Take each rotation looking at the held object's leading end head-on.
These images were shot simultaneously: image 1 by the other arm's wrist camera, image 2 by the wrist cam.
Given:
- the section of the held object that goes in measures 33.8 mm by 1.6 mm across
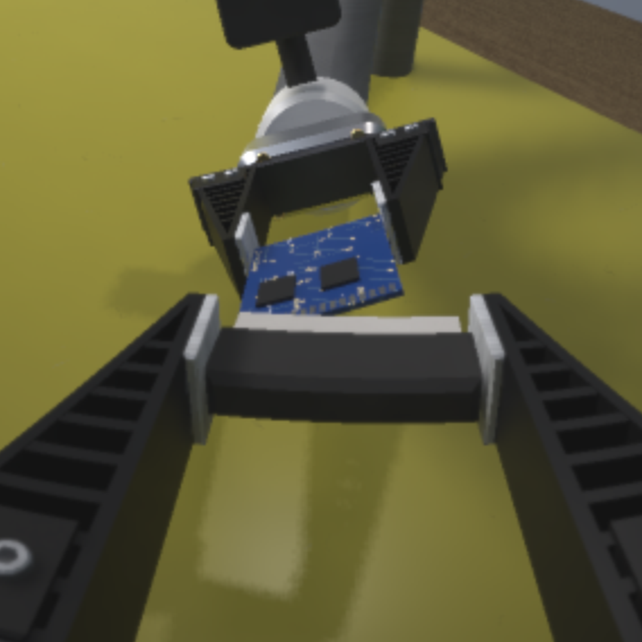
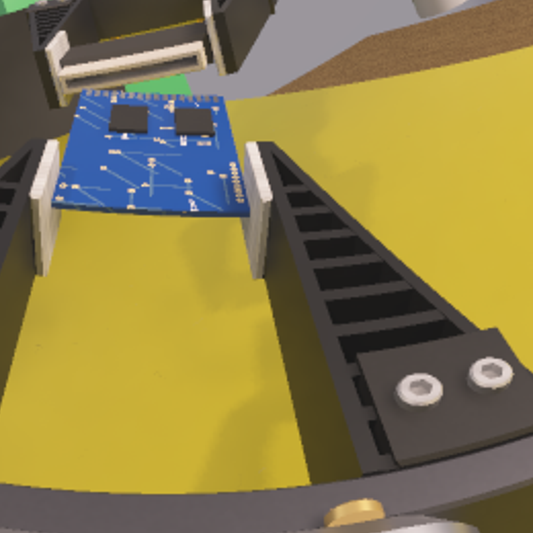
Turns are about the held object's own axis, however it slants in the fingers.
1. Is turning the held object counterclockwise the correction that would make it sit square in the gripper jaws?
no
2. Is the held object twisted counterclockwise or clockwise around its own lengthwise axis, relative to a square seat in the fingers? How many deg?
counterclockwise, 3°
